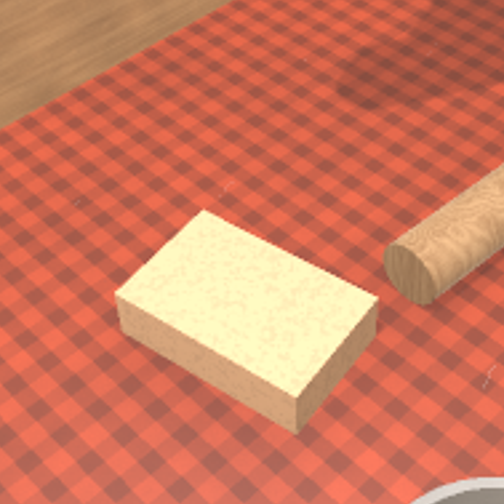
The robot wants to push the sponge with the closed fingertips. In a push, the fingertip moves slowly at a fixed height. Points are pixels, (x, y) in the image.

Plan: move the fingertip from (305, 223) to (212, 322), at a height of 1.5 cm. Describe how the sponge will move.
It slides, and turns counterclockwise by about 45° (seen from above).
